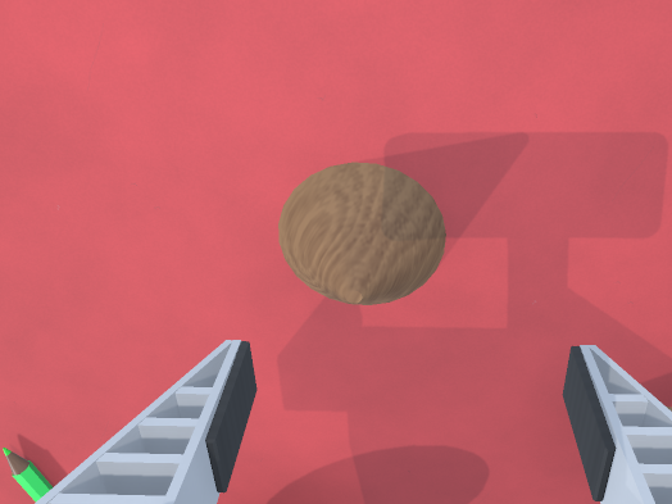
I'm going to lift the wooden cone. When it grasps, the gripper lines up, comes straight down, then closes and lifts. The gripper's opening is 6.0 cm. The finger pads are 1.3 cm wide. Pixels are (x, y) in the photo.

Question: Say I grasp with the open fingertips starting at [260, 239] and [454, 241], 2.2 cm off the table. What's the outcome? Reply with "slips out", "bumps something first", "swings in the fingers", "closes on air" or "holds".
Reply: slips out
